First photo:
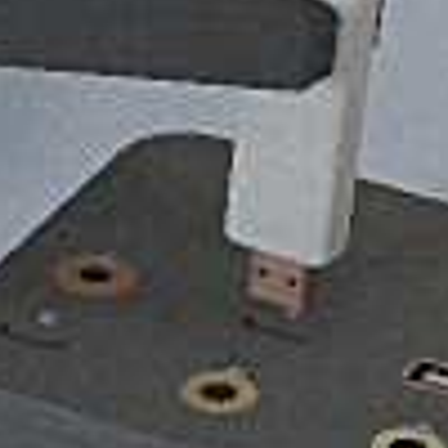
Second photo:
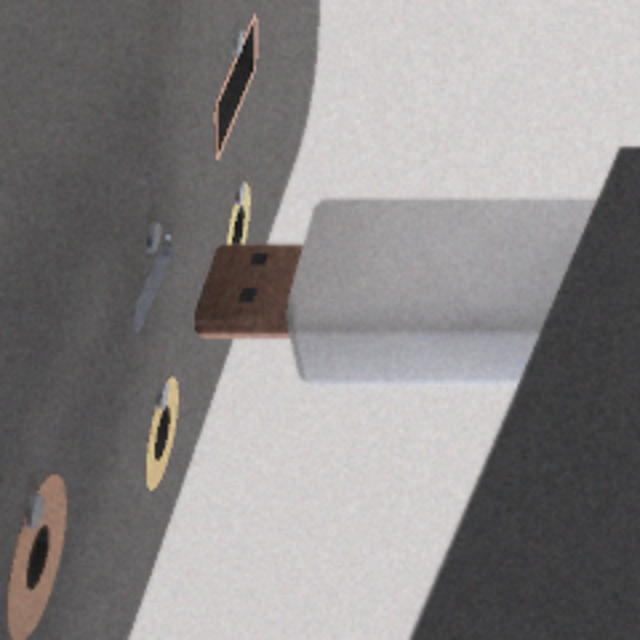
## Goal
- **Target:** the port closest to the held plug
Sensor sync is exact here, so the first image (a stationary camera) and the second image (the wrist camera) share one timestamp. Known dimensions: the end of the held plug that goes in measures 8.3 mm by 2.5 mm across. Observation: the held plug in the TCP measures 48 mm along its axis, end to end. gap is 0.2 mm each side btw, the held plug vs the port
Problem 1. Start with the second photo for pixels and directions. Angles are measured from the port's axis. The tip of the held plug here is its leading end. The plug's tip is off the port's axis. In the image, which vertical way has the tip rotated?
Down
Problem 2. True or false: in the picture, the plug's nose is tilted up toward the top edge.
False
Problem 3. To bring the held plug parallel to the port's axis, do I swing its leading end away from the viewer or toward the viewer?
Toward
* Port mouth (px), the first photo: (277, 329)
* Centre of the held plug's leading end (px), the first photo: (277, 301)
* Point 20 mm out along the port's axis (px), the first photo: (280, 175)
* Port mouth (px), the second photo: (153, 282)
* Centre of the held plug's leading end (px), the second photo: (208, 290)
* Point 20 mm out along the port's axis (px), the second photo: (442, 324)
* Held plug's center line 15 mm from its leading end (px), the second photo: (425, 290)
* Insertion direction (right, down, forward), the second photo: [-0.98, -0.15, -0.09]
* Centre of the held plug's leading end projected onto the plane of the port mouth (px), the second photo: (153, 282)
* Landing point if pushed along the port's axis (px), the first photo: (277, 329)
